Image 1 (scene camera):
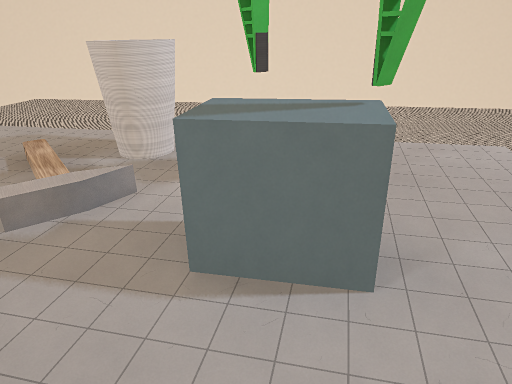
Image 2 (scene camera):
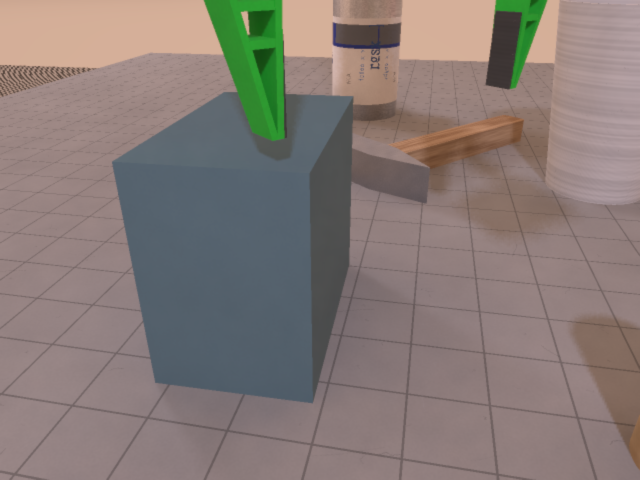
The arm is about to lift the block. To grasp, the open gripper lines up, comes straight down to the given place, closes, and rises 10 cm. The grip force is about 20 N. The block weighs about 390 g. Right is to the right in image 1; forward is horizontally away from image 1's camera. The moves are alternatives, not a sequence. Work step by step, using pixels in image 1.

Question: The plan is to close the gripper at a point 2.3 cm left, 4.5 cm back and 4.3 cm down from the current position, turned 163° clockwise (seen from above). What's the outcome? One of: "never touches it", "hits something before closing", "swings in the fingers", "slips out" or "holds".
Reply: Open fingertips: (210, 156) and (363, 192)
Their height above the table: 4.8 cm
Way in: a finger hits the block at (367, 122).
Answer: hits something before closing

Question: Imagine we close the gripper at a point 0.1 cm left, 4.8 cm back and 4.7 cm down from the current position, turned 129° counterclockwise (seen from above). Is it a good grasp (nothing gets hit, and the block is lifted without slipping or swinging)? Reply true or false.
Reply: Open fingertips: (303, 223) and (325, 154)
Their height above the table: 4.3 cm
Way in: clear.
The fingers overlap it by 3.8 cm from their tips.
Width at the pads: 5.7 cm
Once gripped, the pads press on it about 5° from head-on.
Weight: about 390 g
Center of mass: (285, 185), 1.6 cm horizontally from the middle of where it's gripped
The pads can hold that.
Answer: true

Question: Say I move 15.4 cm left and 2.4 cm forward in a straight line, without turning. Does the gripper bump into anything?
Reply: Path of the gripper's tip: (310, 77) to (71, 78)
Height above the table: 9.0 cm to 9.0 cm
Nothing is in the way.
Answer: No.

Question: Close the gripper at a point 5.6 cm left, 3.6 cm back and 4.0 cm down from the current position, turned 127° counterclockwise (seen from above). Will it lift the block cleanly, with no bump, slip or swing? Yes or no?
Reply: Open fingertips: (172, 196) and (242, 139)
Their height above the table: 5.0 cm
Way in: clear.
The fingers overlap it by 3.1 cm from their tips.
Width at the pads: 5.6 cm
Once gripped, the pads press on it head-on.
Weight: about 390 g
Center of mass: (285, 185), 4.1 cm horizontally from the middle of where it's gripped
The pads can hold that.
Answer: Yes

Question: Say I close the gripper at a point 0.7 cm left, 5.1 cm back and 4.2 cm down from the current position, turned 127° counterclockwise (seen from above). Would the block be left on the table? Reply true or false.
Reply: Open fingertips: (288, 215) and (319, 147)
Their height above the table: 4.8 cm
Way in: clear.
The fingers overlap it by 3.3 cm from their tips.
Width at the pads: 5.6 cm
Once gripped, the pads press on it about 5° from head-on.
Weight: about 390 g
Center of mass: (285, 185), 1.1 cm horizontally from the middle of where it's gripped
The pads can hold that.
Answer: false

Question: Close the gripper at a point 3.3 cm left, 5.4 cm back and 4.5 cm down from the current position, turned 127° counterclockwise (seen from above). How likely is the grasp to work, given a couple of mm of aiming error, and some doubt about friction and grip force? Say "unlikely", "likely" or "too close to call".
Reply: Open fingertips: (223, 226) and (278, 154)
Their height above the table: 4.5 cm
Way in: clear.
The fingers overlap it by 3.6 cm from their tips.
Width at the pads: 5.7 cm
Once gripped, the pads press on it about 5° from head-on.
Weight: about 390 g
Center of mass: (285, 185), 1.2 cm horizontally from the middle of where it's gripped
The pads can hold that.
Answer: likely
